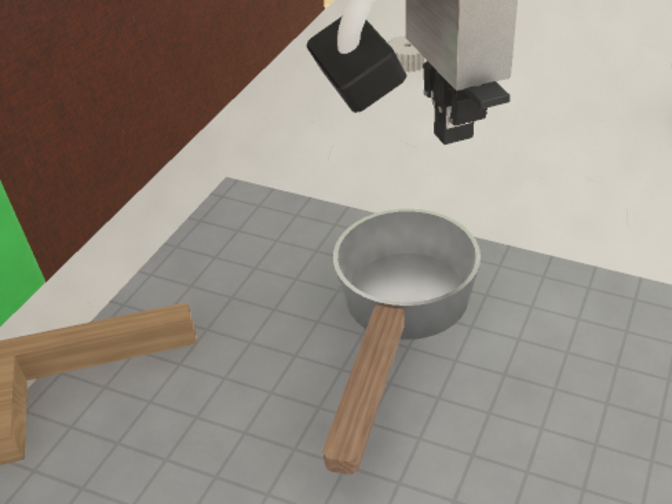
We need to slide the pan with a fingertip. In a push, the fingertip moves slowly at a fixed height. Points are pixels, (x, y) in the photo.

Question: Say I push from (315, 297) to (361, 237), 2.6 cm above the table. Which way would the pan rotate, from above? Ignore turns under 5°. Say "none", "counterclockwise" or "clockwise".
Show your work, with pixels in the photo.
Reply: In the photo, it goes mostly up.
The center of mass is at (403, 290). Projected to the push's height, it's at (403, 281).
The push's line passes left of the center of mass.
Pushing up, left of the center of mass, turns it clockwise.
Answer: clockwise
